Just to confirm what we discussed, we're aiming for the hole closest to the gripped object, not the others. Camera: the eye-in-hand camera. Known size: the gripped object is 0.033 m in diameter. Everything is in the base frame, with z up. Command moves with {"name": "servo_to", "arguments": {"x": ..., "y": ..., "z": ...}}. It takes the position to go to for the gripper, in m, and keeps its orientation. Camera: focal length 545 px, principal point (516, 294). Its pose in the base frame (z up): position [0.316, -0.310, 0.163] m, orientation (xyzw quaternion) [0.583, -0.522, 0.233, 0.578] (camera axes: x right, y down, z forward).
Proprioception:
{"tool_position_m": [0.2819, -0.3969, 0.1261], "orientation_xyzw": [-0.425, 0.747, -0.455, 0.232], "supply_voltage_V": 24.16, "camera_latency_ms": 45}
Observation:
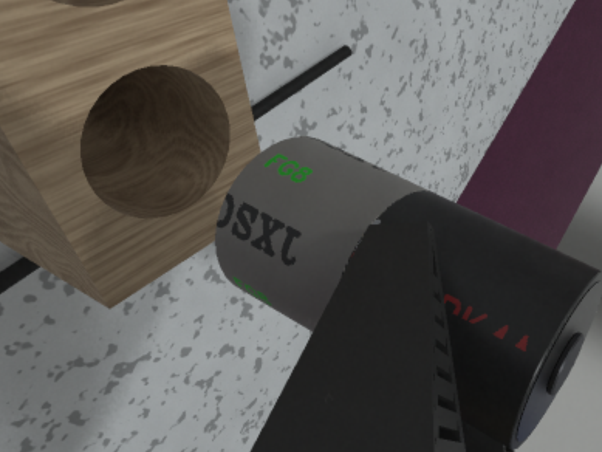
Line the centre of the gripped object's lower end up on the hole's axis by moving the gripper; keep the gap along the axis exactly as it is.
{"name": "servo_to", "arguments": {"x": 0.2825, "y": -0.3995, "z": 0.1261}}
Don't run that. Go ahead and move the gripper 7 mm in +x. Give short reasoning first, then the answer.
Now at [0.2819, -0.3969, 0.1261]
Move by [0.0070, 0.0000, 0.0000]
x: 0.2819 + 0.0070 = 0.2889
y: -0.3969 + 0.0000 = -0.3969
z: 0.1261 + 0.0000 = 0.1261
Answer: {"name": "servo_to", "arguments": {"x": 0.2889, "y": -0.3969, "z": 0.1261}}
